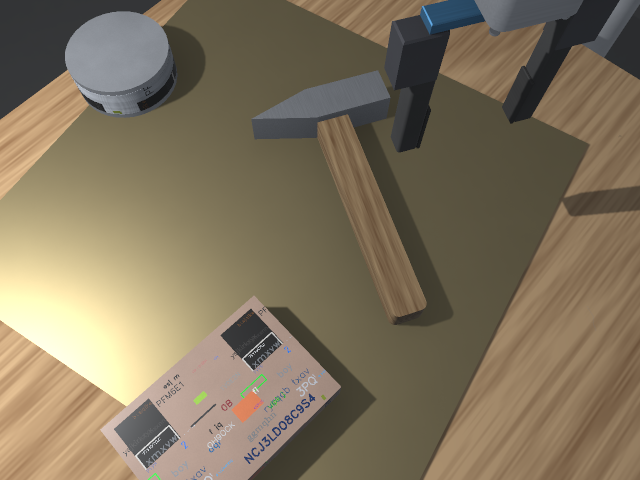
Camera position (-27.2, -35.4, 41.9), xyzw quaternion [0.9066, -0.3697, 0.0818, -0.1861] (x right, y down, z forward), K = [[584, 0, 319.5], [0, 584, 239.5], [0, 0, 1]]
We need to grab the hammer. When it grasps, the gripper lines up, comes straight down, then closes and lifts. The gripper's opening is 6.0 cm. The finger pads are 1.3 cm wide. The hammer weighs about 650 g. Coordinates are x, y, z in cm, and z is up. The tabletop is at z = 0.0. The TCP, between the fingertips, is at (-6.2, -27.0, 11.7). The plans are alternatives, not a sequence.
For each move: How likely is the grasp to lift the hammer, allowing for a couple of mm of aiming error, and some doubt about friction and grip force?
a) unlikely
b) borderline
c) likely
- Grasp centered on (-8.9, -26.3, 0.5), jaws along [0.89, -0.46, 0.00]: a
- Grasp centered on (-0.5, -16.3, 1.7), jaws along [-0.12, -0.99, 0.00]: a
